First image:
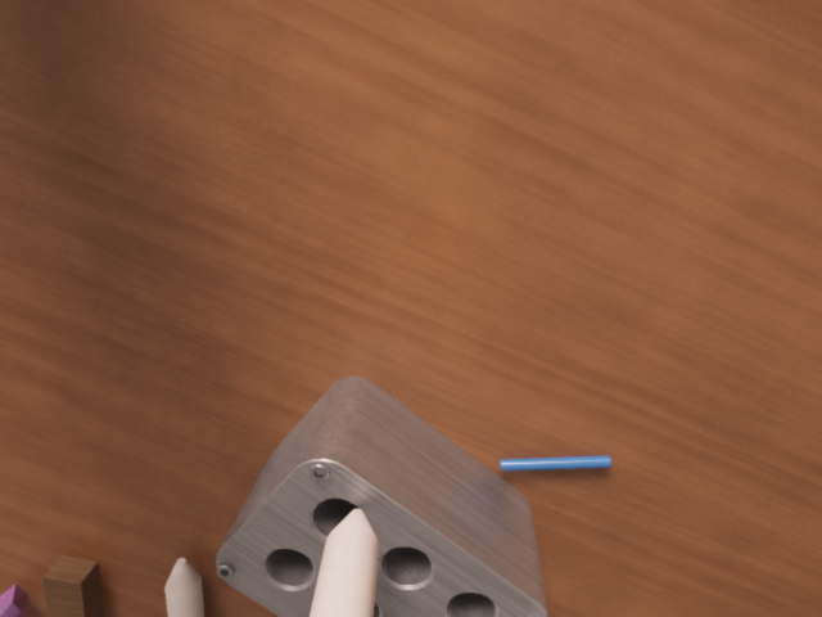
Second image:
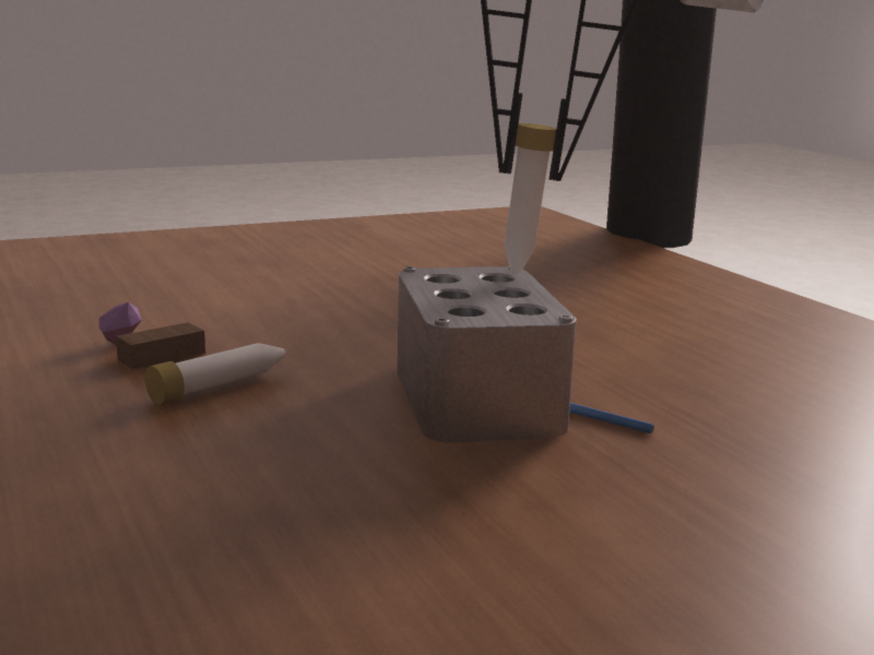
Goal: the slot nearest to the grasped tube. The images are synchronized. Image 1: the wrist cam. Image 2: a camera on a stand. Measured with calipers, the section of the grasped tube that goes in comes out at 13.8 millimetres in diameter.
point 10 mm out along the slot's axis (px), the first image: (329, 549)
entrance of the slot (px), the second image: (497, 277)
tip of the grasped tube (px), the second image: (515, 274)
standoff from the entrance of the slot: 1.6 mm
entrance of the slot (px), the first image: (337, 521)
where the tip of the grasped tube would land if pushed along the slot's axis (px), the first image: (358, 509)
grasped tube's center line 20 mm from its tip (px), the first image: (348, 569)
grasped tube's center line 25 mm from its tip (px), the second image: (523, 220)
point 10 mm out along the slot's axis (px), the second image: (498, 255)

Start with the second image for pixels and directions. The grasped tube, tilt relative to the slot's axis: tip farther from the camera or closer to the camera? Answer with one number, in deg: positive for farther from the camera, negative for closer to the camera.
0.5
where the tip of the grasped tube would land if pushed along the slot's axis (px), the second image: (515, 278)

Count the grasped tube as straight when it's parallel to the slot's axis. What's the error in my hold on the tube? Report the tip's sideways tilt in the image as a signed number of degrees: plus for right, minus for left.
-5.3°

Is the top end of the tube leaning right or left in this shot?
Right.

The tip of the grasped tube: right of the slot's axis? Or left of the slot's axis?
right

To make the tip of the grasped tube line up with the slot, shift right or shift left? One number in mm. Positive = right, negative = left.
-7.9
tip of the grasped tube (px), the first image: (357, 513)

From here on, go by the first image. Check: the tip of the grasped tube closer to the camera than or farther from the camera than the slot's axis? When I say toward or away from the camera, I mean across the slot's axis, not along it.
closer

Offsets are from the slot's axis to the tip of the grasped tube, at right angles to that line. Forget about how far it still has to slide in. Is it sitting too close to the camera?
Yes
